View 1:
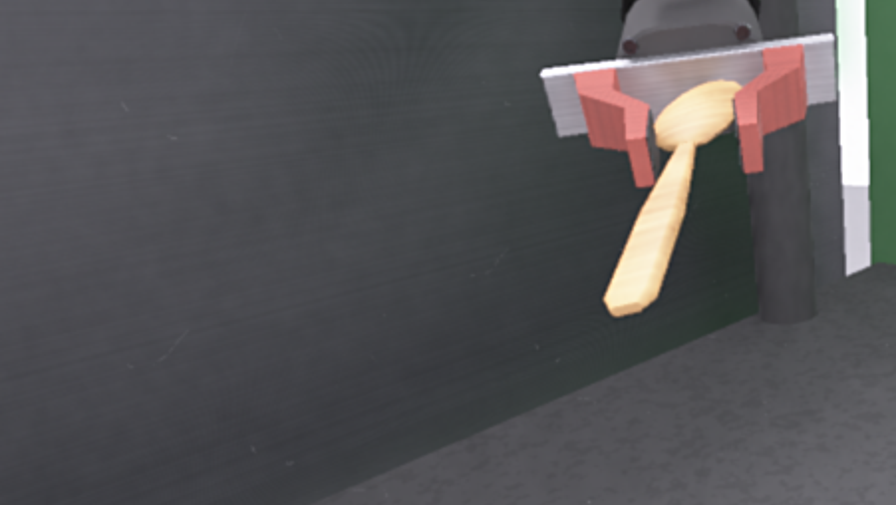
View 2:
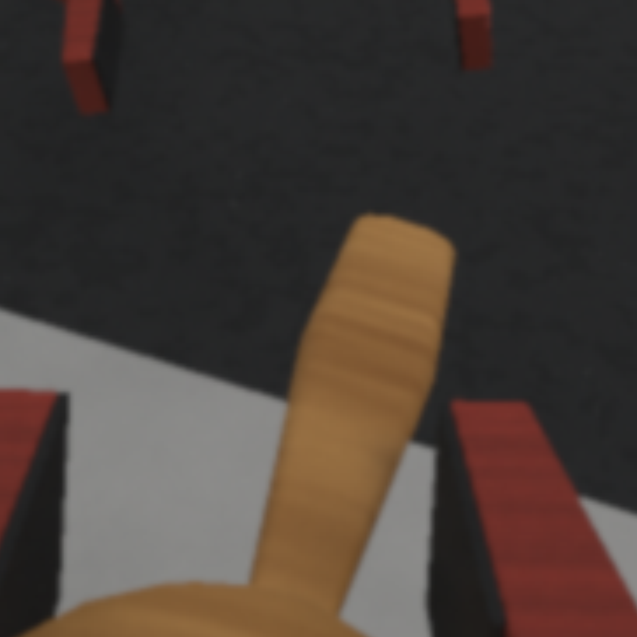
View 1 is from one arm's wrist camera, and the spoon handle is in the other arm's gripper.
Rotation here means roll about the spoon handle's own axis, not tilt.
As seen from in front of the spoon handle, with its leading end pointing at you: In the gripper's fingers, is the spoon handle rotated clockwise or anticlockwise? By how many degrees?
13° anticlockwise
